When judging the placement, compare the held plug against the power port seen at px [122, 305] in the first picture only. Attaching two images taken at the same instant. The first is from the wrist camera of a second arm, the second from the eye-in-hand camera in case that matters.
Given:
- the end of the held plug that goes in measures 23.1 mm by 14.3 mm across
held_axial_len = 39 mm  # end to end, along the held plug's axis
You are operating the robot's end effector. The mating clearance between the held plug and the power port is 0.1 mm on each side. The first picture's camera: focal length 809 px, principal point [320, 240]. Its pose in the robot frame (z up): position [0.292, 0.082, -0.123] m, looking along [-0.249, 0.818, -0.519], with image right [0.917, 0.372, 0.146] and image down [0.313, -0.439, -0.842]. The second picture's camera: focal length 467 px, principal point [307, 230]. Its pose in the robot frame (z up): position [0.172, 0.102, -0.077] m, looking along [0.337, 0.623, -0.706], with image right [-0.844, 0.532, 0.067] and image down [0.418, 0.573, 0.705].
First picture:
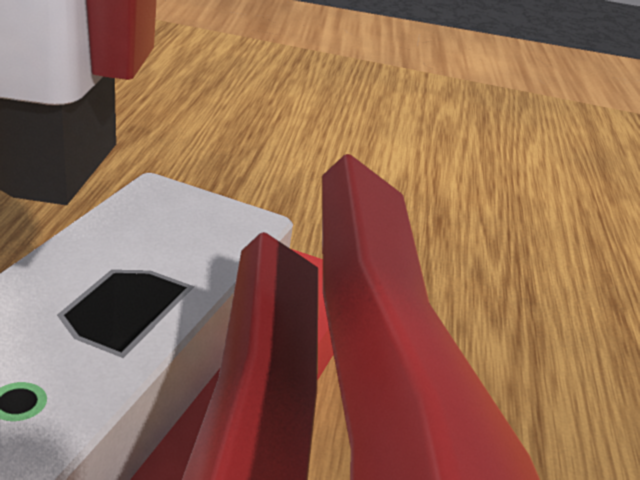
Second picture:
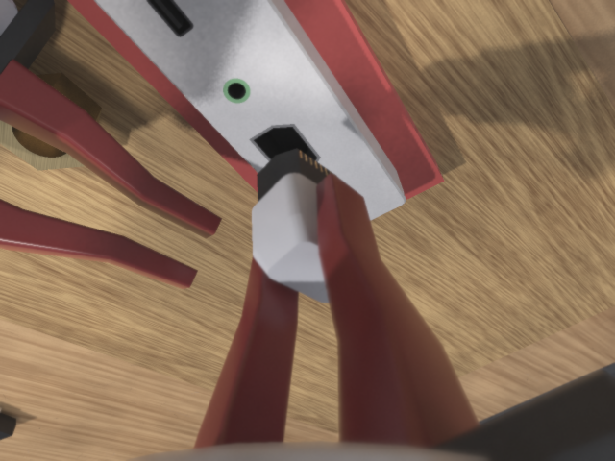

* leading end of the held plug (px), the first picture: [51, 167]
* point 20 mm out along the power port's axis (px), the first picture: [125, 214]
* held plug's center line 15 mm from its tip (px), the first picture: [45, 80]
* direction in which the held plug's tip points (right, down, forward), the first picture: [-0.11, 0.86, 0.51]
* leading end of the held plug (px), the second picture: [301, 177]
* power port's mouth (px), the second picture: [288, 152]
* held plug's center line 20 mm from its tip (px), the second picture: [308, 222]
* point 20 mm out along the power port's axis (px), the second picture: [291, 187]
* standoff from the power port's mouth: 29.8 mm
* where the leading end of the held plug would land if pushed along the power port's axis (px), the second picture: [296, 123]
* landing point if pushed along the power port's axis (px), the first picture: [55, 312]
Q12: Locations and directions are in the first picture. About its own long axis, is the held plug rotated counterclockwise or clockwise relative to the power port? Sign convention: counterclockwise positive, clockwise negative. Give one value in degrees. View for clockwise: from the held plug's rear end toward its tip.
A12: 15
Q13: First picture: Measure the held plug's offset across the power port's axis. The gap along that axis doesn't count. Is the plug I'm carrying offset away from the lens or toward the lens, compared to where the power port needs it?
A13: It's offset toward the lens.
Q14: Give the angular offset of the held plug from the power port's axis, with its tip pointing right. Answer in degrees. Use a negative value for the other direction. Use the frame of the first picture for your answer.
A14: 2
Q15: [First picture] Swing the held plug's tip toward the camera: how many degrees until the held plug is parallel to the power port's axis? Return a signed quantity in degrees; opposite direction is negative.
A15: -1
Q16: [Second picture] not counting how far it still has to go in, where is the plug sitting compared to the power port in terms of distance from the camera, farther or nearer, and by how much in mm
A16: nearer, 11.6 mm
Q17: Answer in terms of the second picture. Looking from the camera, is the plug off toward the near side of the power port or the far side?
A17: Near side
